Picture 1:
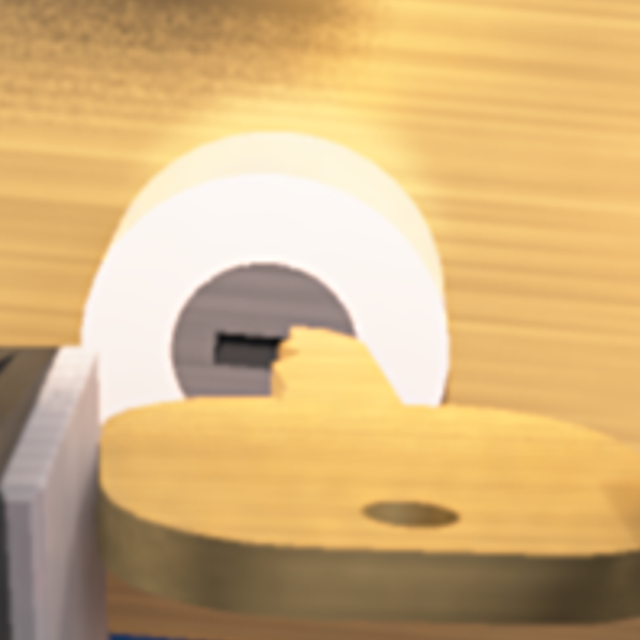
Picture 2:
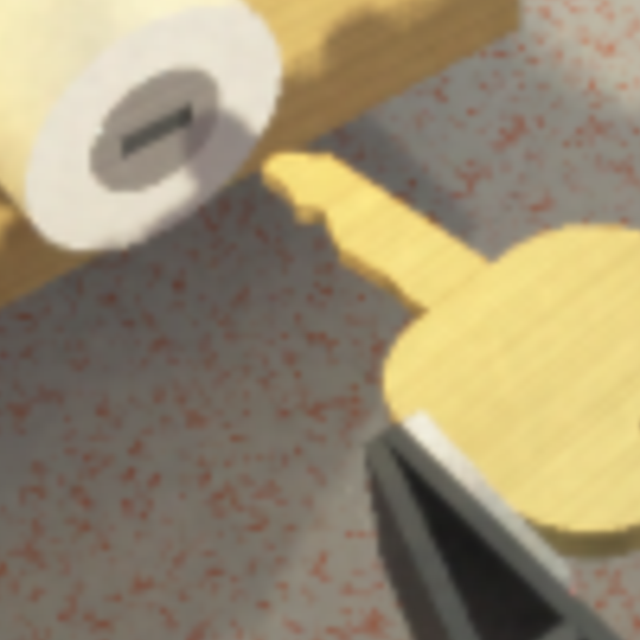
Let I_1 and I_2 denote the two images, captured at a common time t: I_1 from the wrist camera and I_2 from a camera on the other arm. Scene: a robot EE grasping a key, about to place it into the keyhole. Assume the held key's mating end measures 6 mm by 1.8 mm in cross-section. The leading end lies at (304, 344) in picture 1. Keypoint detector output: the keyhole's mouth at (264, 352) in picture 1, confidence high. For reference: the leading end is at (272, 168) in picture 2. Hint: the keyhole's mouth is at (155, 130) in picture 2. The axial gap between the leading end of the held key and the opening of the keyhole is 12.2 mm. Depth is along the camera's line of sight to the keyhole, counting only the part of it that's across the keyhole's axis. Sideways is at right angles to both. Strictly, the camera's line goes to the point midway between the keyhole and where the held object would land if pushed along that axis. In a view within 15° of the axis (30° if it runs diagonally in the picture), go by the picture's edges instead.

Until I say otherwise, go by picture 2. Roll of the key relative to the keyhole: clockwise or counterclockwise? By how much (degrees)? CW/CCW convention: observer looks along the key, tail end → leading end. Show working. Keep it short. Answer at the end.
Across its leading end, its midline runs from (263, 175) to (282, 162)
Matched to the keyhole, that would run from (263, 174) to (282, 162)
So it's rolled about 1° counterclockwise
Answer: Counterclockwise, 1°

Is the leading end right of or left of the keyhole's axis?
Right

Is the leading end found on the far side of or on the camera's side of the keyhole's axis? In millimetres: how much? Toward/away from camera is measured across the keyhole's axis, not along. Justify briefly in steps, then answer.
Picture 2: leading end at (272, 168), keyhole at (155, 130)
Picture 1: leading end at (304, 344), keyhole at (264, 352)
Let g be the gap along the axis, d the offset away from picture 2's camera, and s the offset to the right in picture 2
s ≈ 4.4 mm
In picture 2 it looks 7.9 mm out along the axis: 0.81 g + 0.59 d - 0.01 s = 7.9
In picture 1 it looks -0.8 mm out along the axis: 0.32 g + 0.82 d - 0.47 s = -0.8
Solving: g = 12.1 mm, d = -3.2 mm
Answer: Camera's side, 3.2 mm

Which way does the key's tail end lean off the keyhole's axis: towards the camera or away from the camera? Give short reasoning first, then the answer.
If it were straight, the key would be seen about 56° from end-on
It's seen about 53° from end-on
Its tail end leans 56 - 53 = 3° towards the camera, so its leading end points away from the camera
Answer: Towards

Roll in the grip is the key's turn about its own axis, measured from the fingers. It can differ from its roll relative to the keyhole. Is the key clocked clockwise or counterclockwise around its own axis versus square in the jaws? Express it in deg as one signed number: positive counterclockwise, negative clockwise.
-4
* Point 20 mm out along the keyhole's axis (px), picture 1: (245, 469)
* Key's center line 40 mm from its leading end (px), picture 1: (409, 550)
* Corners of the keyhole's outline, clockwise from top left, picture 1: (215, 330), (317, 339), (314, 373), (212, 364)
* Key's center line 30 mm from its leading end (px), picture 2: (566, 367)
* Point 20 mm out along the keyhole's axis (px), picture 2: (307, 293)
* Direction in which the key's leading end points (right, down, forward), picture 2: [-0.68, -0.44, 0.58]
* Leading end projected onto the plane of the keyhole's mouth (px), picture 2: (180, 72)
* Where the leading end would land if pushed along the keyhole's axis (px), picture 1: (311, 283)

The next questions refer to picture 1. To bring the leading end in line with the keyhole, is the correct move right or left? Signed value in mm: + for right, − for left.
-2.3

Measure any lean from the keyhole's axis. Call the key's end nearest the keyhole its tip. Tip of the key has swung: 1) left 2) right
1

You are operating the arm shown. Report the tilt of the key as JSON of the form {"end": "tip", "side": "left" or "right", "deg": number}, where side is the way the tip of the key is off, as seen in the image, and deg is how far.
{"end": "tip", "side": "left", "deg": 7}
